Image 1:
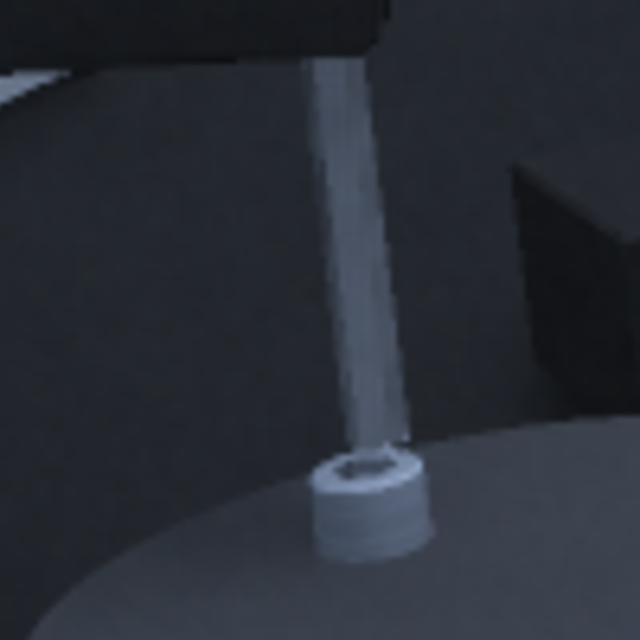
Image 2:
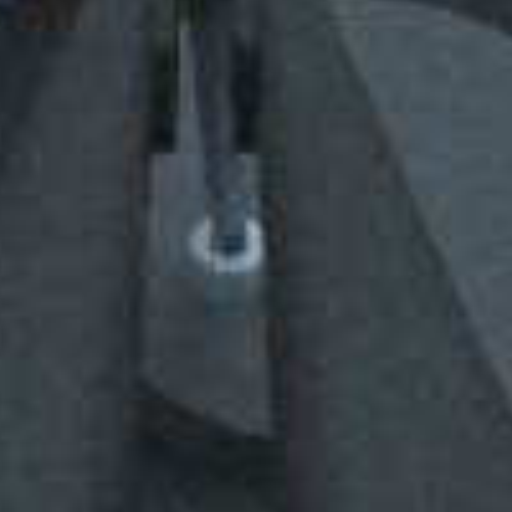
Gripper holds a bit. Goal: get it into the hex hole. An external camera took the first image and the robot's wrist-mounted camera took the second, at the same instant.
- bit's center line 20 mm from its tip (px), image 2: [218, 107]
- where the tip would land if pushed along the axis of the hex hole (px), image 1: [381, 465]
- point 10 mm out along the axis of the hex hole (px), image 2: [230, 187]
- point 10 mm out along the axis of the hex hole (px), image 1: [350, 350]
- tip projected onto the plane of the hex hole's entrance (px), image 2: [229, 233]

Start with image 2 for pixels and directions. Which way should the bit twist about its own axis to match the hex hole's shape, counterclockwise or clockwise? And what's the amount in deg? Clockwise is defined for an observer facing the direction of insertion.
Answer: Unclear from this view: somewhere between 7° clockwise and 22° counterclockwise. I'd look again from closer, or from another side.

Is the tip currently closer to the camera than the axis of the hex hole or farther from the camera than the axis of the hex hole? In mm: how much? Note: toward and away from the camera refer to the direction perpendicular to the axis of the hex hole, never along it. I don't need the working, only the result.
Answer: 1.4 mm farther

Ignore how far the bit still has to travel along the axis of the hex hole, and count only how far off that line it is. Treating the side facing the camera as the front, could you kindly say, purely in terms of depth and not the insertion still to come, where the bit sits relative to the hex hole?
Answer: Behind it

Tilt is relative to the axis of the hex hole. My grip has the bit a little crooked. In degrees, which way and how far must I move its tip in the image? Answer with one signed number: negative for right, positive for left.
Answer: 4°

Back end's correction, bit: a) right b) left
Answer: a
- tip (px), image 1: [378, 444]
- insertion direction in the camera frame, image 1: [0.12, 0.99, 0.07]
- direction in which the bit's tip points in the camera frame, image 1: [0.12, 0.99, -0.01]
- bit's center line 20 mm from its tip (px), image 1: [349, 204]
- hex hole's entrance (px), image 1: [365, 467]

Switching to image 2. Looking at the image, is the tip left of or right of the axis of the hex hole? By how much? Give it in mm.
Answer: 0.1 mm left

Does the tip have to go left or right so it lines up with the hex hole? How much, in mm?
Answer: 0.1 mm right
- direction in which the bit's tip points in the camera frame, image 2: [0.07, 0.80, 0.59]
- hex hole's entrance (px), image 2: [229, 241]
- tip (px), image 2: [229, 223]
